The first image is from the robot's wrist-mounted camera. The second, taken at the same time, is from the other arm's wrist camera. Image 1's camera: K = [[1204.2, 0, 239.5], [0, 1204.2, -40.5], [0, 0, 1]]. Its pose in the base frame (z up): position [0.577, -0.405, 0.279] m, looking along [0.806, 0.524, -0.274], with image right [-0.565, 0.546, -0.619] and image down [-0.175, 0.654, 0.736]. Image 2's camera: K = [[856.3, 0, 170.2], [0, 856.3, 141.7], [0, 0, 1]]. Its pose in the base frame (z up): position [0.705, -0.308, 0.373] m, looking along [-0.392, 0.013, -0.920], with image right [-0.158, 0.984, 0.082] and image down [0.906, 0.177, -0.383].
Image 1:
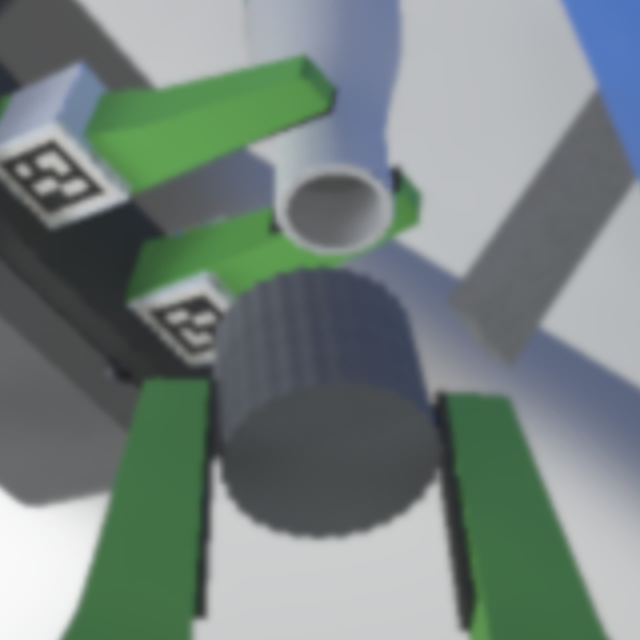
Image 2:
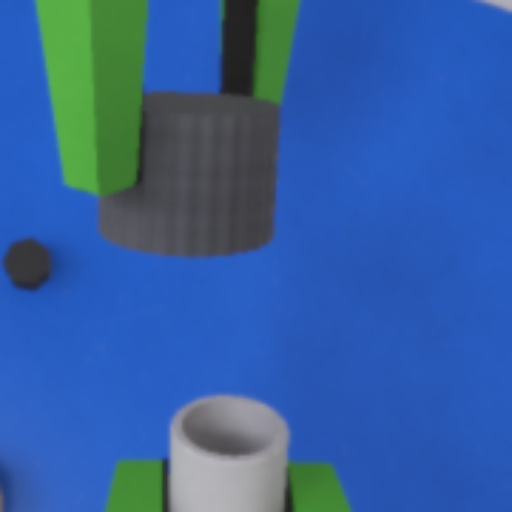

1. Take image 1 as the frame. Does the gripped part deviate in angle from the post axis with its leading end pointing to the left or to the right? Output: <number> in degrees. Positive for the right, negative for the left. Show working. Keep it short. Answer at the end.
Leading end at (312, 343)
10 mm back along its center line: (323, 413)
If it were straight, that would be at (315, 416)
The difference has a component of 8.0 px to the right
At about 9.69 px/mm, that's 8.0 / 9.69 = 0.8 mm
Its back end leans asin(0.8 / 10) = 5° that way, so its leading end points to the left
Answer: -5
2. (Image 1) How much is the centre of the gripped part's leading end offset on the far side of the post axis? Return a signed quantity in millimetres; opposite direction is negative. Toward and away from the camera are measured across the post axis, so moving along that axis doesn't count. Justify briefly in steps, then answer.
Image 1: leading end at (312, 343), post at (335, 211)
Image 2: leading end at (185, 230), post at (229, 426)
Let g be the gap along the axis, d the offset away from image 1's camera, and s the offset to the right in image 1
s ≈ -3.5 mm
In image 1 it looks 14.1 mm out along the axis: 0.66 g + 0.76 d + 0.01 s = 14.1
In image 2 it looks 23.0 mm out along the axis: 0.84 g - 0.24 d + 0.49 s = 23.0
Solving: g = 27.8 mm, d = -5.6 mm
Answer: -5.6
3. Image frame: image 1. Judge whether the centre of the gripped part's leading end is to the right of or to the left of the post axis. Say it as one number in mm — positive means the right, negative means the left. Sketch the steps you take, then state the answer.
Leading end at (312, 343), post at (335, 211)
Gap along the axis ≈ 28.1 mm
Pushed straight on, it lands at (306, 179)
Its miss has a component of 26.9 px to the left
Scale that way ≈ 7.58 px/mm
Offset = 26.9 / 7.58 = 3.5 mm
Answer: -3.5
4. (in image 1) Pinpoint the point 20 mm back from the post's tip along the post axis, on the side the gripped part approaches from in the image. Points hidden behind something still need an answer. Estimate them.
(342, 324)
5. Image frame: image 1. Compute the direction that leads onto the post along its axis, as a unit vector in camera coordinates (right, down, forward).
[0.02, -0.49, 0.87]
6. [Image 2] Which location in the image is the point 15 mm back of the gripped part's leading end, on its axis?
(190, 112)
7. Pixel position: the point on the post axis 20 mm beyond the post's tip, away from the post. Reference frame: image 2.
(235, 290)
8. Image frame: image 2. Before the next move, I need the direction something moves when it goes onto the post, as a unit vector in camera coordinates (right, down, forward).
[-0.02, 0.97, 0.26]
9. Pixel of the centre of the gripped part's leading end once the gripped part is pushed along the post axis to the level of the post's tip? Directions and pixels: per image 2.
(180, 426)
